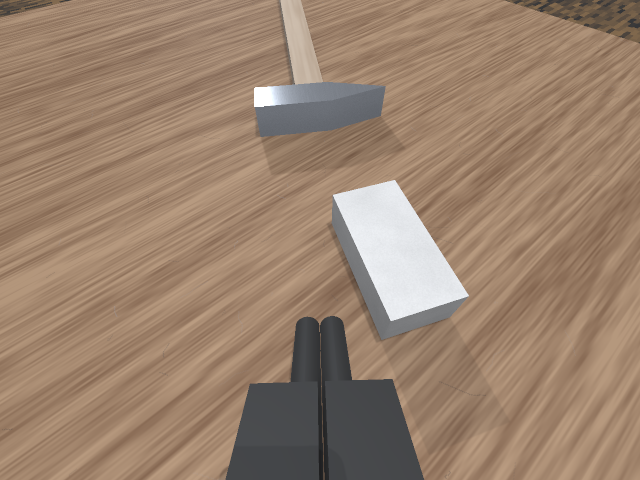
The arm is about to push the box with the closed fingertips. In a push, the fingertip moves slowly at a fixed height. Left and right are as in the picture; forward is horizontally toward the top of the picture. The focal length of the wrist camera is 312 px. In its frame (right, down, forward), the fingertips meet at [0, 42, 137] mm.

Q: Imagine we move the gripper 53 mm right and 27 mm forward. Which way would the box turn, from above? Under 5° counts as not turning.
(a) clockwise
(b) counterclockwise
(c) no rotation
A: b
